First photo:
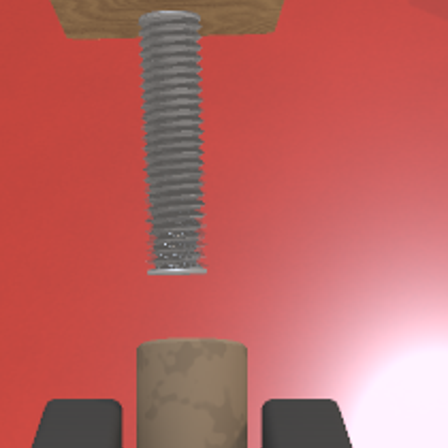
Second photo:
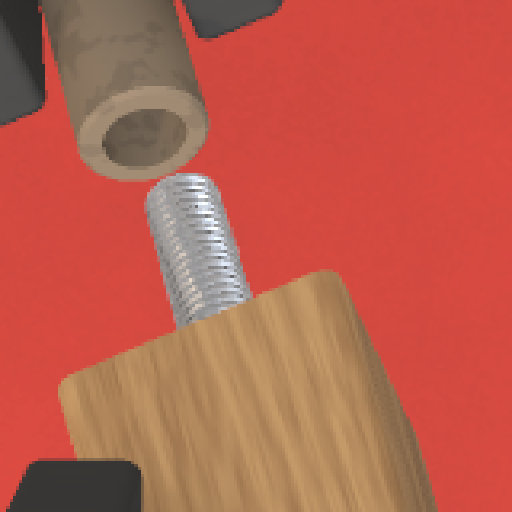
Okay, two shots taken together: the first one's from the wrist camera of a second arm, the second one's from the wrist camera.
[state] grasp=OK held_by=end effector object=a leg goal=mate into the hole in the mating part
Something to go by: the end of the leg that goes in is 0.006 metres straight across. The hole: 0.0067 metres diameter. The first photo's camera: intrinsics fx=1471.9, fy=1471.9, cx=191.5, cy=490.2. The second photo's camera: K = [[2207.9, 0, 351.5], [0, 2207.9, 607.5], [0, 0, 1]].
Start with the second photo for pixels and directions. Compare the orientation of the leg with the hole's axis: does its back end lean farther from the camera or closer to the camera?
closer

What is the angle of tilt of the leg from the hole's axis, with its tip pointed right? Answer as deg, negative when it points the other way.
0

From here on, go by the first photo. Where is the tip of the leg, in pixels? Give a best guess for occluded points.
(177, 274)

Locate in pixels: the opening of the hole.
(191, 345)

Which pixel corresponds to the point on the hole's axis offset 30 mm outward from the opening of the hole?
(191, 31)

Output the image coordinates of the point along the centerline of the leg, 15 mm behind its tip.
(172, 112)

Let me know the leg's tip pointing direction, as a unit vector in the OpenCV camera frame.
[0.03, 0.99, 0.12]

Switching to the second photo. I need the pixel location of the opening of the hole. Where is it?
(144, 138)

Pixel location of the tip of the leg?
(182, 200)

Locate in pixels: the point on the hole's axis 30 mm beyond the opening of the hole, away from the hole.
(232, 449)

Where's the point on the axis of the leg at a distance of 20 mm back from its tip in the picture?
(234, 381)

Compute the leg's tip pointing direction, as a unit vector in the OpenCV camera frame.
[-0.23, -0.75, 0.61]

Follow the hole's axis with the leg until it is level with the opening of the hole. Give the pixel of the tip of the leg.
(163, 135)

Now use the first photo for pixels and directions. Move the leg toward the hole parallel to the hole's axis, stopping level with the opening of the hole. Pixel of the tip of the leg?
(177, 345)
